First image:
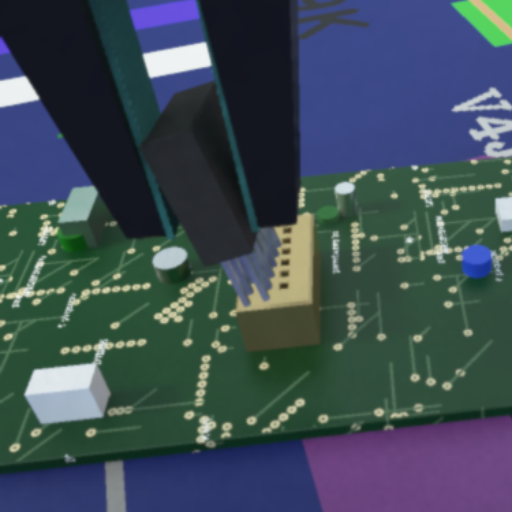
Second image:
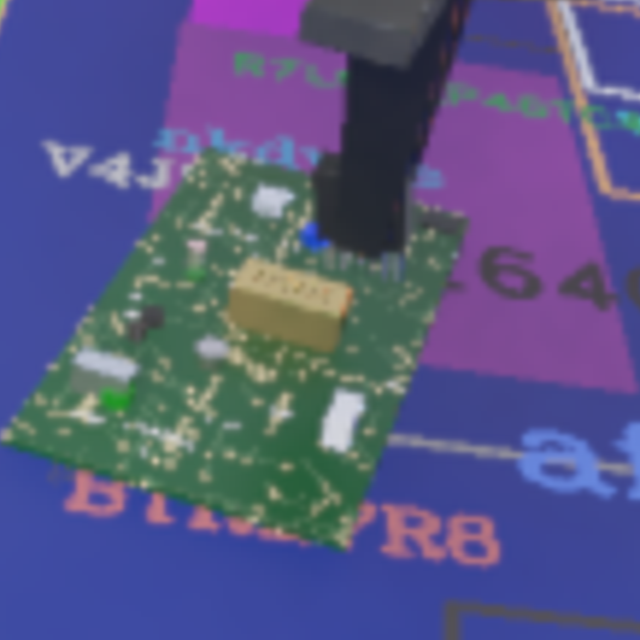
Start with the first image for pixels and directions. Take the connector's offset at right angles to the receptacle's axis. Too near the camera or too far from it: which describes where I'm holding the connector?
Too near the camera.
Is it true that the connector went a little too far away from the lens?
No
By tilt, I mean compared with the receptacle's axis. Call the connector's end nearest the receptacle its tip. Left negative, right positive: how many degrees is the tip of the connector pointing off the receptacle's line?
12°
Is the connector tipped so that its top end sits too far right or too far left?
left
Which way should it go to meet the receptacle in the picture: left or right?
Right
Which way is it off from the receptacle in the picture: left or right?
Left
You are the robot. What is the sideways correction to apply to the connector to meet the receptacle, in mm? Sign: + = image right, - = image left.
+2 mm
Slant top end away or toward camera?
toward
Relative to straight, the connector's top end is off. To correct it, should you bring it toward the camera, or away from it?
toward
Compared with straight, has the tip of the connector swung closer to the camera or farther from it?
closer
